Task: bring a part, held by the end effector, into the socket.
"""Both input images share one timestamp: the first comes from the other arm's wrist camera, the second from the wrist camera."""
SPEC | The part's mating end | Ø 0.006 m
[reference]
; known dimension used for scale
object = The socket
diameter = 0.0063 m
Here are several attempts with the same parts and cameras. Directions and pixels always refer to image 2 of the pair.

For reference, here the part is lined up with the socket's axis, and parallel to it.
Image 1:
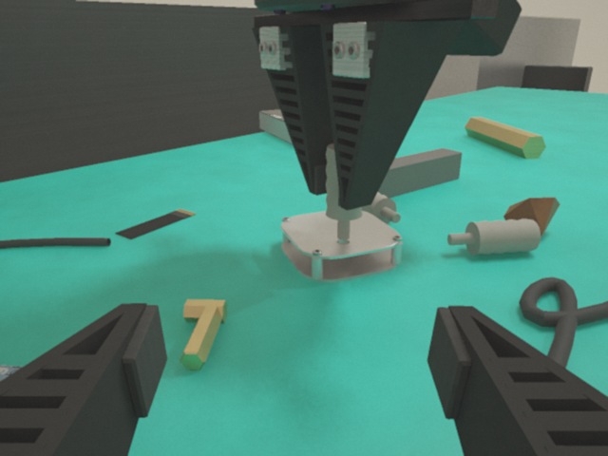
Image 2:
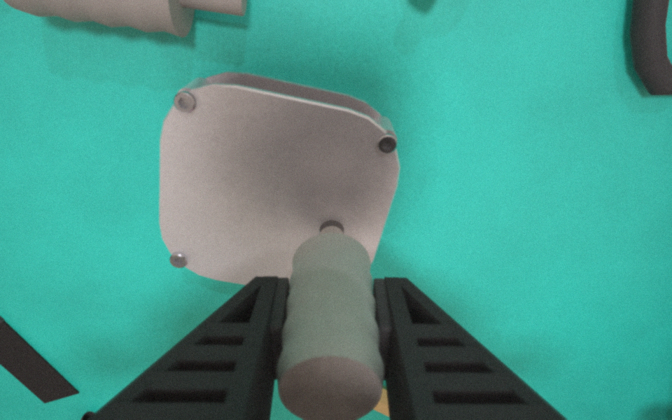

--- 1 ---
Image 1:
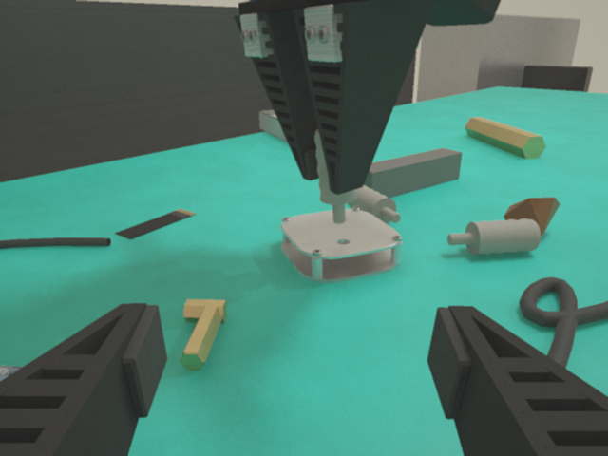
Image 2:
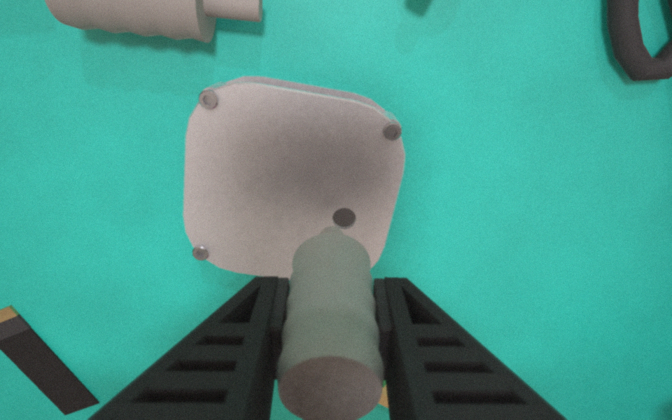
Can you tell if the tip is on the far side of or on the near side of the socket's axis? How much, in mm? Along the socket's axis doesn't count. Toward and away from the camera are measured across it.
0.0 mm

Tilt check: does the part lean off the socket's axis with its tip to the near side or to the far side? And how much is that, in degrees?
Near side, 5 degrees
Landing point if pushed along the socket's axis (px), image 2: [331, 219]

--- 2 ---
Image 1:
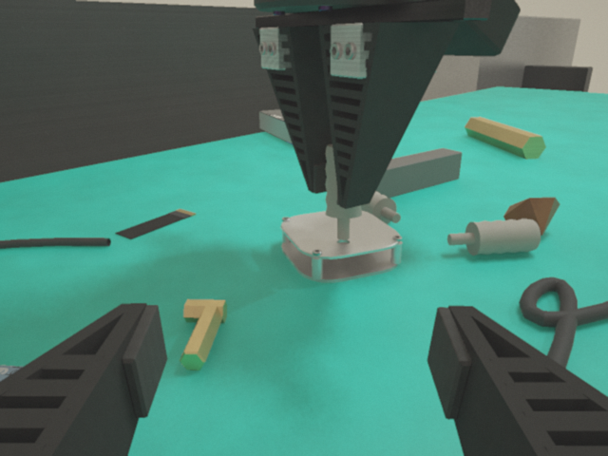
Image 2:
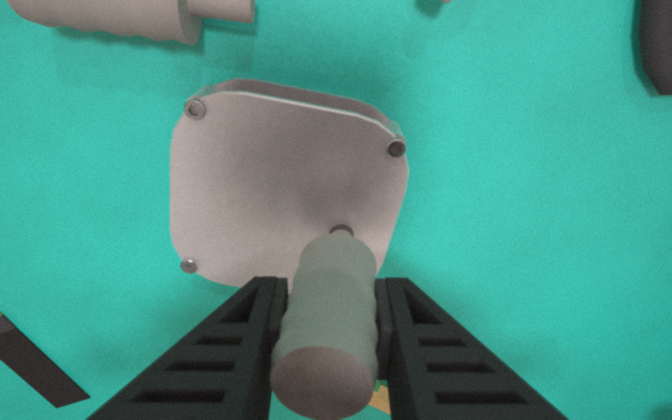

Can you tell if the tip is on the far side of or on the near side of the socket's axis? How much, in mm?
0.0 mm

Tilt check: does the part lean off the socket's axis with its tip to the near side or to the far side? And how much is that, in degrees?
Far side, 3 degrees
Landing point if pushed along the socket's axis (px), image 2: [341, 235]
